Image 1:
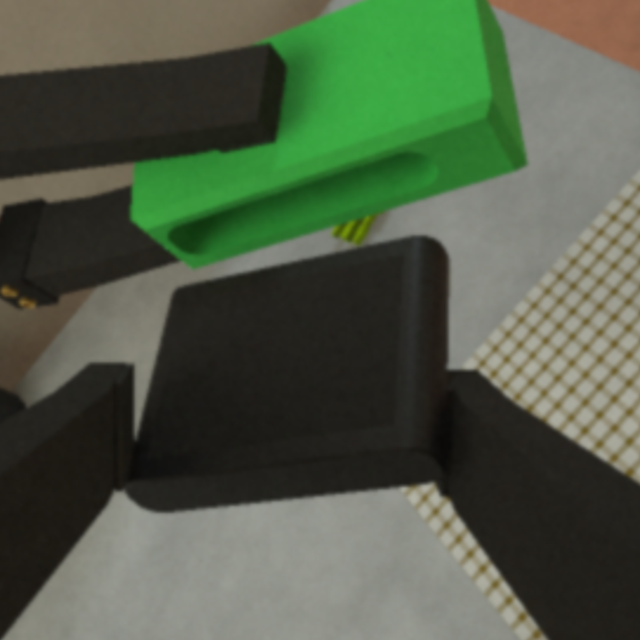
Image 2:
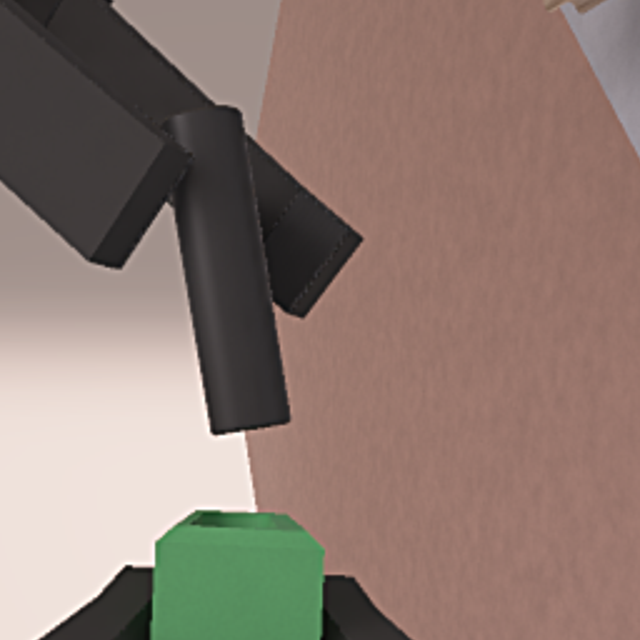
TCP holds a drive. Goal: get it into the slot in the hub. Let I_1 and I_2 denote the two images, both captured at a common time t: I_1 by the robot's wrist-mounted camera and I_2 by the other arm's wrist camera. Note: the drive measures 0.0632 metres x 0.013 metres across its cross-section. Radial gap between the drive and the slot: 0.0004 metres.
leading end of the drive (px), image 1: [304, 278]
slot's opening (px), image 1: [296, 207]
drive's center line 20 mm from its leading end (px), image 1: [293, 355]
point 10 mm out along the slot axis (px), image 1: [298, 245]
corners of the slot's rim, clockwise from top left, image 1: [157, 232], [421, 145], [445, 180], [190, 259]
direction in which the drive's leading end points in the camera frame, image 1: [0.12, -0.76, 0.64]
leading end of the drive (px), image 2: [254, 427]
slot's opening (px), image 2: [235, 519]
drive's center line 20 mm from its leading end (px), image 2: [237, 319]
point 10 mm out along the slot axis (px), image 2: [237, 464]
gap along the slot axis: 16.9 mm
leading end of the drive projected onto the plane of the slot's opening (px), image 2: [250, 520]
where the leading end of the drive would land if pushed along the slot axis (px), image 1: [301, 213]

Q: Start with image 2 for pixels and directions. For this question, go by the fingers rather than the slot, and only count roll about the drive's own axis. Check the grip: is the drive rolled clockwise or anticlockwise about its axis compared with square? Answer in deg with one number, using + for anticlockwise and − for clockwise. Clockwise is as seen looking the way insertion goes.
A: 26

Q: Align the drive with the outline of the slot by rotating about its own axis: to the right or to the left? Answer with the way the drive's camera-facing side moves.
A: right

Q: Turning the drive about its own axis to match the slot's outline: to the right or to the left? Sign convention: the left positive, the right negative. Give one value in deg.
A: -2

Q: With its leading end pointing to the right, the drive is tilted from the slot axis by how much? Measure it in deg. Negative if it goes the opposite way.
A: 12

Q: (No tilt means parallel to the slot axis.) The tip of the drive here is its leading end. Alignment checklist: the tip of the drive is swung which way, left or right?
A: right

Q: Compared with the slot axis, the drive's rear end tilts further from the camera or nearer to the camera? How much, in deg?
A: 3° nearer

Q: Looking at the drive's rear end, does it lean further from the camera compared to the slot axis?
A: no

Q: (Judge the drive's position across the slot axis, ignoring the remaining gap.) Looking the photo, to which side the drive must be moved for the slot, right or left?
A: Left

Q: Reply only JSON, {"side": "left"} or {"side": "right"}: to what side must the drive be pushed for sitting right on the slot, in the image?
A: {"side": "left"}

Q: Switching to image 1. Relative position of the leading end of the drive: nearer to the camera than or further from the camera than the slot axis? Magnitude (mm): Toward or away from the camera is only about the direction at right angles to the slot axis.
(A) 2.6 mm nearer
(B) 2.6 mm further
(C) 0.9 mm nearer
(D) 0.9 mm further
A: B
